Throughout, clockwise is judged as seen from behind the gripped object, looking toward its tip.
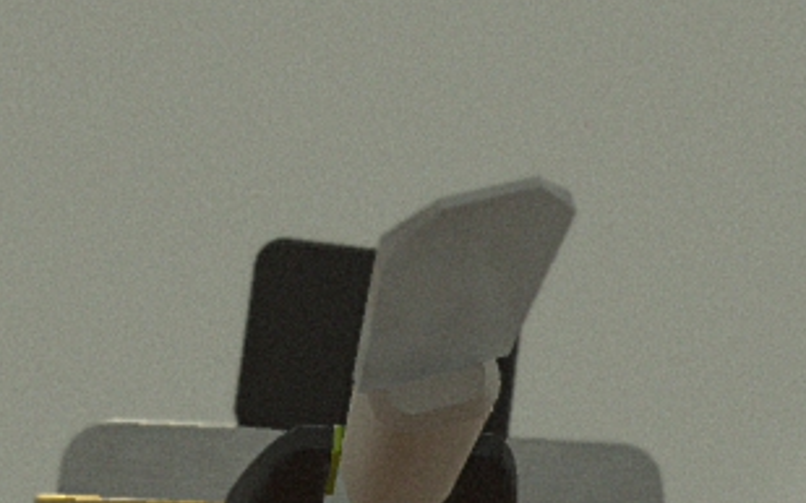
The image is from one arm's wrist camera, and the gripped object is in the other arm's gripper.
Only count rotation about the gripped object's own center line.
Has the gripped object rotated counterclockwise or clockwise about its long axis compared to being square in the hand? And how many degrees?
18° clockwise
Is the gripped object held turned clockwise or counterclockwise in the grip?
clockwise
